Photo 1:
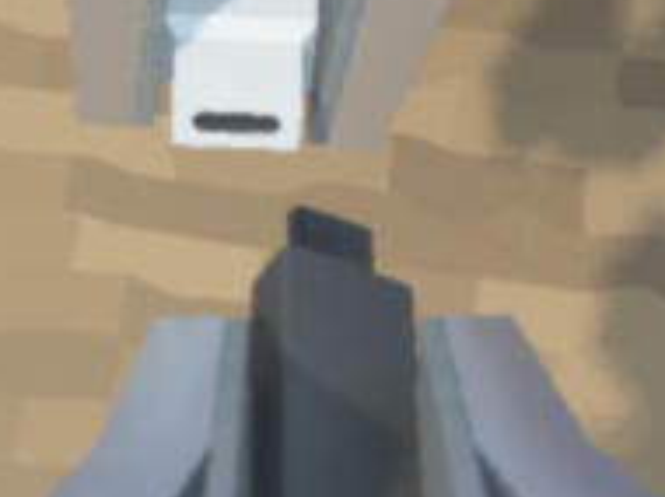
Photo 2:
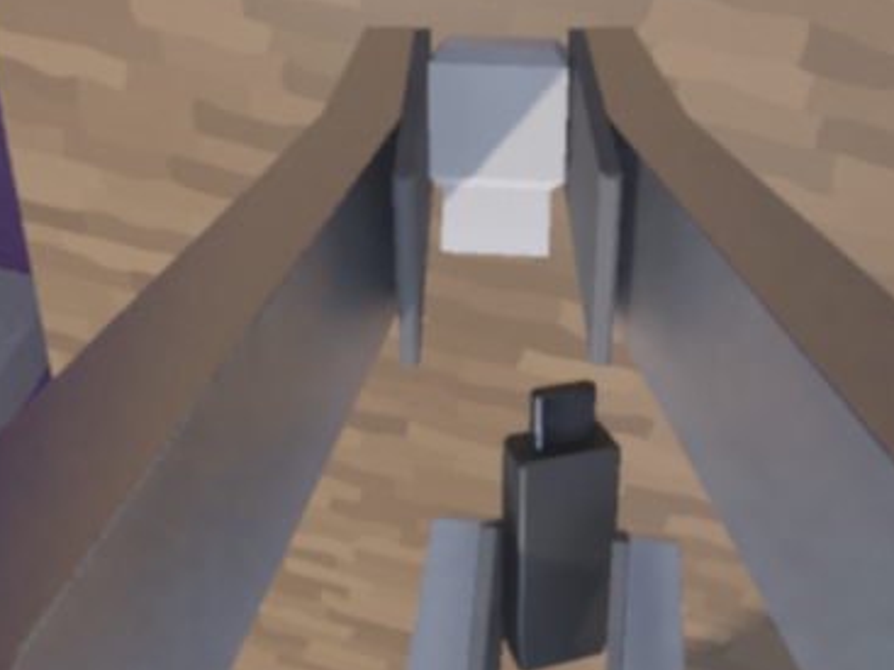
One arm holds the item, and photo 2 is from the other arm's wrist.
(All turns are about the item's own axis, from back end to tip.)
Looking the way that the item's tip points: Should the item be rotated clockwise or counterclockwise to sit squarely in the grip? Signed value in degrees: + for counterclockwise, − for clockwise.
28
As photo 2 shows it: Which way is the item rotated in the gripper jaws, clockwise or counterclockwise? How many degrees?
Counterclockwise, 28°
